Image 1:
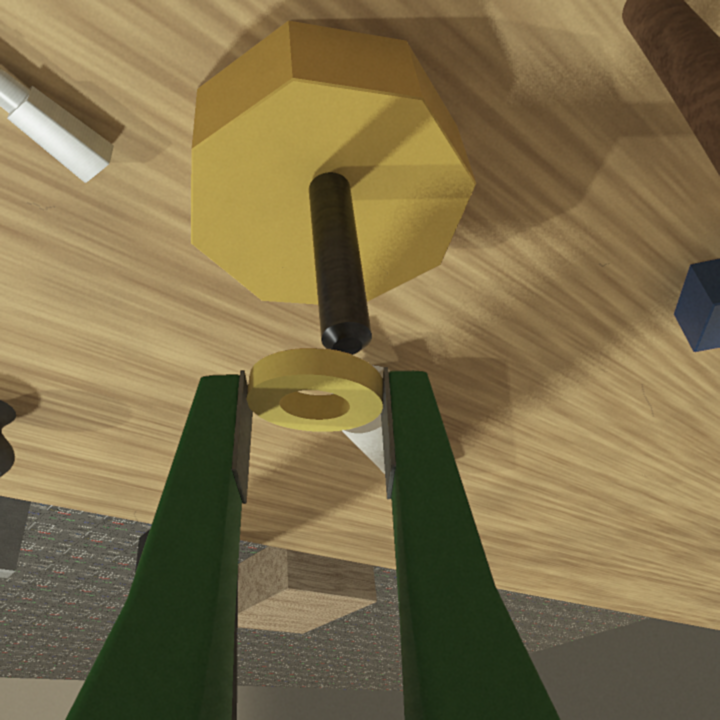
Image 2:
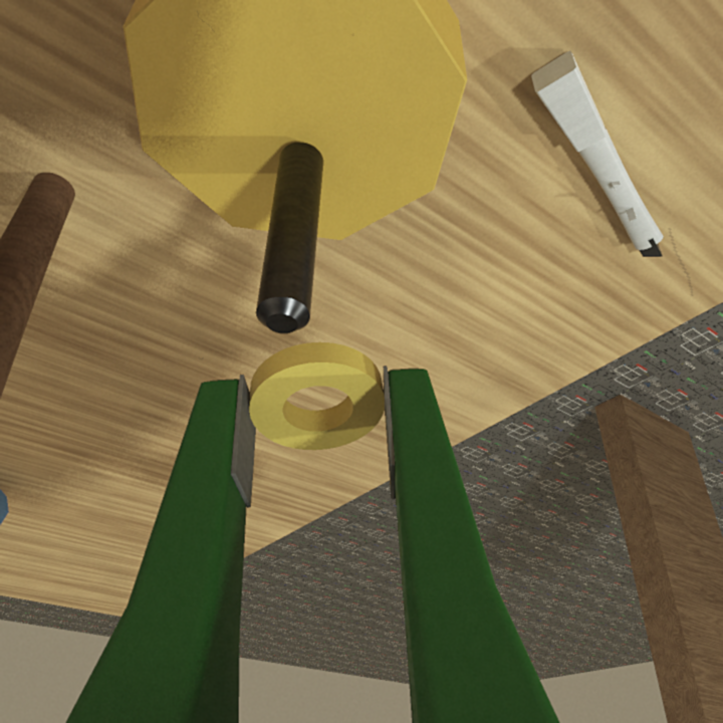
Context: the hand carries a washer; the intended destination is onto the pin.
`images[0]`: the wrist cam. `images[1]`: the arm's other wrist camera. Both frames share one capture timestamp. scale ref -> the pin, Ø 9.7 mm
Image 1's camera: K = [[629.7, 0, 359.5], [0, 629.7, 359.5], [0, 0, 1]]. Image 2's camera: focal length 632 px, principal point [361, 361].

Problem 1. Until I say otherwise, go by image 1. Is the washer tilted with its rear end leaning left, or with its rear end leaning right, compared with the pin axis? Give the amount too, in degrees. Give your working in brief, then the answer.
Leading end at [316, 380]
10 mm back along its center line: [312, 435]
If it were straight, that would be at [320, 431]
The difference has a component of 8.1 px left
At about 6.21 px/mm, that's 8.1 / 6.21 = 1.3 mm
Its rear end leans asin(1.3 / 10) = 7° that way, so its leading end points right
Answer: Left, 7°
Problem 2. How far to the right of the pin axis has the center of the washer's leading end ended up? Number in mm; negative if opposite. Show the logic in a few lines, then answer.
Leading end at [316, 380], pin at [347, 346]
Gap along the axis ≈ 10.4 mm
Pushed straight on, it lands at [313, 332]
Its miss has a component of 33.1 px left
Scale that way ≈ 5.47 px/mm
Offset = 33.1 / 5.47 = 6.1 mm
Answer: -6.1
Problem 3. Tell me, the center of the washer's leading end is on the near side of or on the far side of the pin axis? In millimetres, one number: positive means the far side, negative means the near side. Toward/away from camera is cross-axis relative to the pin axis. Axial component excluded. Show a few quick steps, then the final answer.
Image 1: leading end at [316, 380], pin at [347, 346]
Image 2: leading end at [316, 388], pin at [281, 324]
Let g be the gap along the axis, d the offset away from image 1's camera, and s the offset to the right in image 1
s ≈ -6.1 mm
In image 1 it looks 5.0 mm out along the axis: 0.79 g + 0.61 d + 0.02 s = 5.0
In image 2 it looks 10.2 mm out along the axis: 0.78 g - 0.6 d + 0.16 s = 10.2
Solving: g = 10.4 mm, d = -5.1 mm
Answer: -5.1
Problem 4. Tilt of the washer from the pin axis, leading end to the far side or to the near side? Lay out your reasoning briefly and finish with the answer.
Leading end at [316, 380]
10 mm back along its center line: [312, 435]
If it were straight, that would be at [320, 431]
The difference has a component of 4.1 px to the far side
At about 3.13 px/mm, that's 4.1 / 3.13 = 1.3 mm
Its rear end leans asin(1.3 / 10) = 7° that way, so its leading end points to the near side
Answer: Near side
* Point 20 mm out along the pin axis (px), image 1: [358, 440]
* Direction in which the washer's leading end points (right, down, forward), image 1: [0.03, -0.88, 0.48]
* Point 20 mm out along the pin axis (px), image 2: [270, 422]
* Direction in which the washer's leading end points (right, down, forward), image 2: [-0.10, -0.72, 0.69]
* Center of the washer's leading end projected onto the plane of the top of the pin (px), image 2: [320, 340]
